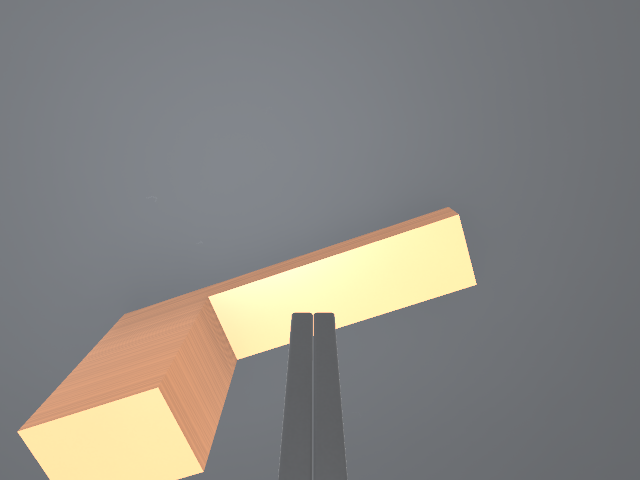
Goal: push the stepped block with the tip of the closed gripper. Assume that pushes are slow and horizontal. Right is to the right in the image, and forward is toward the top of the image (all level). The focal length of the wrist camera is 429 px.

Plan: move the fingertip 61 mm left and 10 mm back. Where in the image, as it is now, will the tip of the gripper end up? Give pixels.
(127, 359)

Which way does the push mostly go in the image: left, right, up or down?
left

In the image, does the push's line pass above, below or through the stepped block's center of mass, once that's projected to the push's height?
Above it

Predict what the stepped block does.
It slides, and turns counterclockwise by about 10° (seen from above).

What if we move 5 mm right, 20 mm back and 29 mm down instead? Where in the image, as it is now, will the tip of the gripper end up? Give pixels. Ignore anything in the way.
(325, 338)

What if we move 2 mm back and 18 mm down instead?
(313, 312)

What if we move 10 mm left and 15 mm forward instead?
(282, 288)
